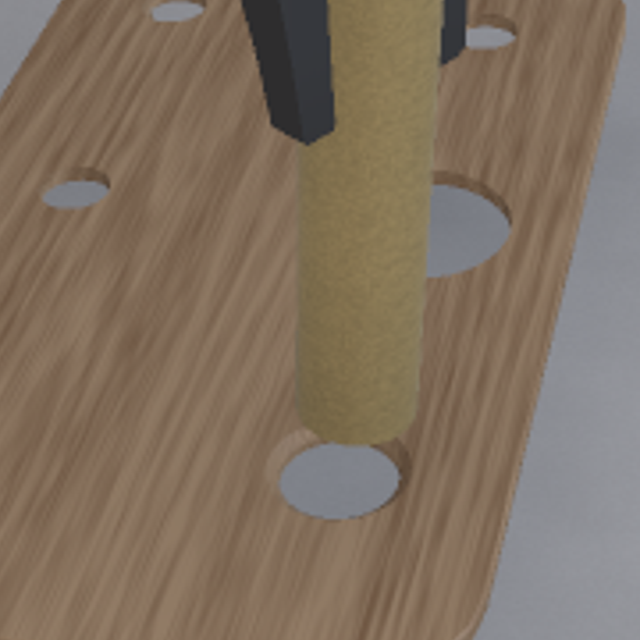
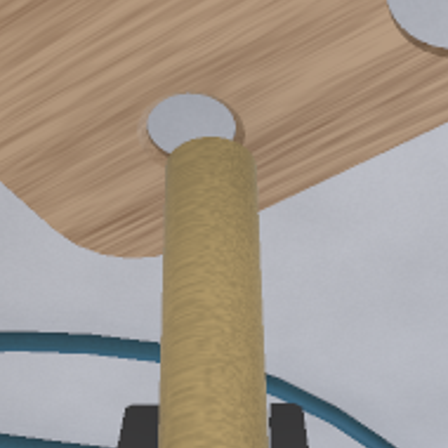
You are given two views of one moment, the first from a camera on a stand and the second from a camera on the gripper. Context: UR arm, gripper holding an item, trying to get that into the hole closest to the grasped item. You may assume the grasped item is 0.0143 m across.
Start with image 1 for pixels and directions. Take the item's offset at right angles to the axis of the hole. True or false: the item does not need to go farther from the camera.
True
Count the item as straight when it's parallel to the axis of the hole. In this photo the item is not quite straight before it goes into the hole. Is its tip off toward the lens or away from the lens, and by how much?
Away from the lens, 2.7°
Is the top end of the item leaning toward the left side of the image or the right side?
Right side
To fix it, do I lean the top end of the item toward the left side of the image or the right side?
Left side
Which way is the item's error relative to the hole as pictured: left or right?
Right
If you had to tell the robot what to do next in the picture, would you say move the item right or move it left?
I'd say move it left.
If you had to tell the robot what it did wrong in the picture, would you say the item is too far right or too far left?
I'd say it's too far right.
